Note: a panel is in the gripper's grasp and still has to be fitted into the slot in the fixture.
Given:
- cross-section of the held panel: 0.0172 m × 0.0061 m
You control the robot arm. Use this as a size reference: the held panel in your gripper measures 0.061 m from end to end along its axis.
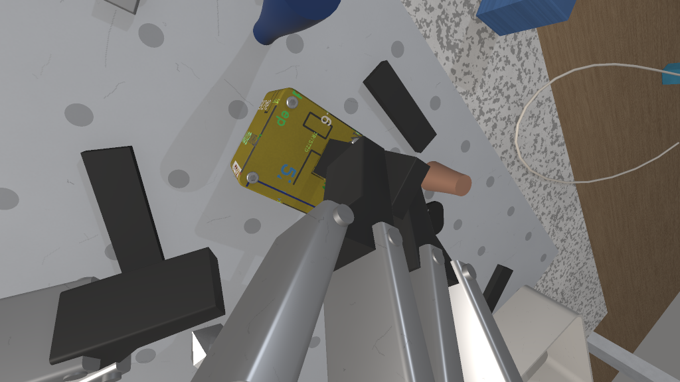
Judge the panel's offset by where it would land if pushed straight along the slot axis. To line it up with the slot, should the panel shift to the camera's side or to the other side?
the other side
